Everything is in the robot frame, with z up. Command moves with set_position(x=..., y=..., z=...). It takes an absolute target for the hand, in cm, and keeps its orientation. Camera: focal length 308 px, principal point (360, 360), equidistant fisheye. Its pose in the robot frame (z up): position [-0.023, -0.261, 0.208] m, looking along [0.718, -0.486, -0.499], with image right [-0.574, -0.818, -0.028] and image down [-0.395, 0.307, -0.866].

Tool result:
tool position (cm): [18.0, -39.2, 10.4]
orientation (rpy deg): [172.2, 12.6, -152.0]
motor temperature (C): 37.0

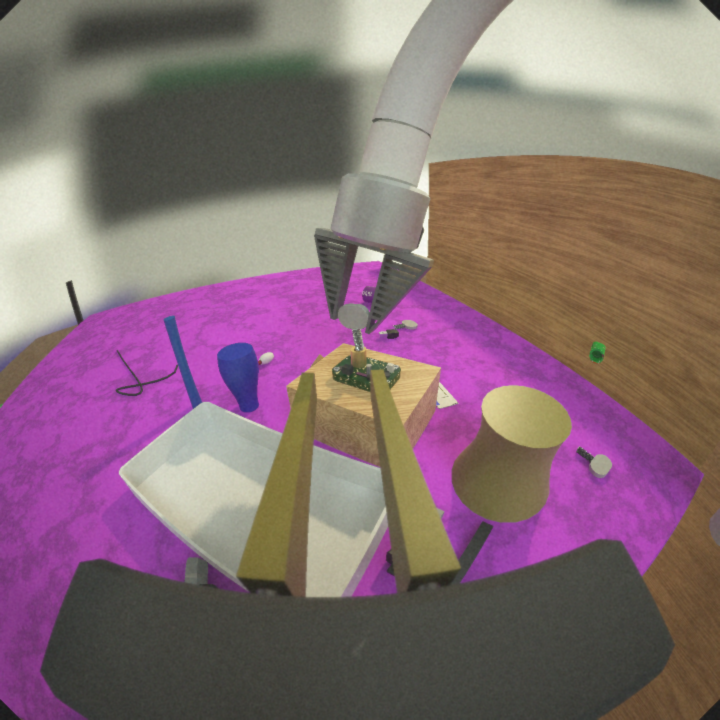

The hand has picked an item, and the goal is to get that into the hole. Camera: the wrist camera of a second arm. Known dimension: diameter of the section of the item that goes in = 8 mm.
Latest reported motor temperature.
37.0 C
